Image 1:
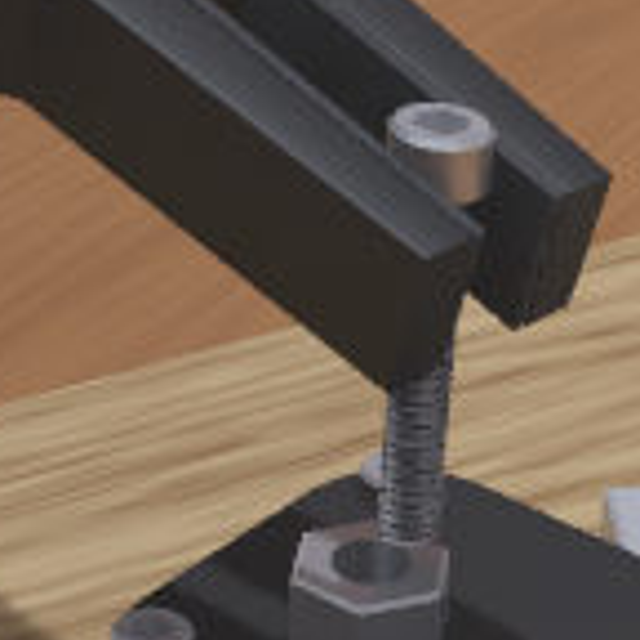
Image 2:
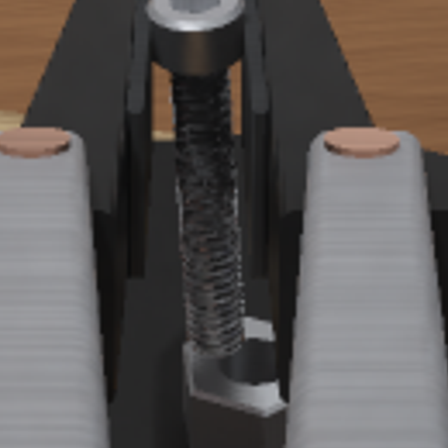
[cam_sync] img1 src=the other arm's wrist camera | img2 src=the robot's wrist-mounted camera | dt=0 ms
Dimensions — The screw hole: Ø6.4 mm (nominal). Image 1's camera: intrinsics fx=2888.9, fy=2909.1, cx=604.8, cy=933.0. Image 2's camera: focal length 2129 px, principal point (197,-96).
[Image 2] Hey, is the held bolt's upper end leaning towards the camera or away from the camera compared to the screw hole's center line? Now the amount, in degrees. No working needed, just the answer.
Towards, 0.4°

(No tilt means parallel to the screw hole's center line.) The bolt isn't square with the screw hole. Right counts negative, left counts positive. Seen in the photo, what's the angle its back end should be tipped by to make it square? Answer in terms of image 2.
-3.1°

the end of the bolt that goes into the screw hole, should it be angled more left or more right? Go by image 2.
left

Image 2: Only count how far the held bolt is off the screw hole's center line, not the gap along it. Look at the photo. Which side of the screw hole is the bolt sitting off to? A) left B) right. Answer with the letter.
A

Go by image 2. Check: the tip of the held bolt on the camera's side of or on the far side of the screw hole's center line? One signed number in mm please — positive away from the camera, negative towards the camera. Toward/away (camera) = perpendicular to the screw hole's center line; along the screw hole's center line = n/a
0.6
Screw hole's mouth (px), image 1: (371,562)
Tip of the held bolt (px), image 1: (406,532)
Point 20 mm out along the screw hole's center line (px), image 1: (380,332)
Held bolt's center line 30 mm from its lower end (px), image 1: (438,169)
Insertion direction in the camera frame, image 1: [-0.09, 0.76, 0.65]
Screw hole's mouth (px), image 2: (254,361)
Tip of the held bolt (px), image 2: (216,340)
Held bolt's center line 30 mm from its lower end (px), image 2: (197,39)
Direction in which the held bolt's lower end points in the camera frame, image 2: [0.05, 0.89, 0.45]
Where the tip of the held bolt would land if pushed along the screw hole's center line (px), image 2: (216,356)
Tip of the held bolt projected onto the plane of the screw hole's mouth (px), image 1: (406,550)

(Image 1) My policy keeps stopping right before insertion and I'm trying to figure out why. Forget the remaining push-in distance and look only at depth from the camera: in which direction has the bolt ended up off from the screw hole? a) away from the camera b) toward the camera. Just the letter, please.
a

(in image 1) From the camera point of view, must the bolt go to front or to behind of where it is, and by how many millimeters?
To front, 1.9 mm

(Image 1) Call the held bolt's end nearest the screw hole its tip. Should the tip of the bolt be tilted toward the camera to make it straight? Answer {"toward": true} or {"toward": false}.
{"toward": false}

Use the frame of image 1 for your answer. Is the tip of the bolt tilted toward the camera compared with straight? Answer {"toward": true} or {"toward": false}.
{"toward": true}
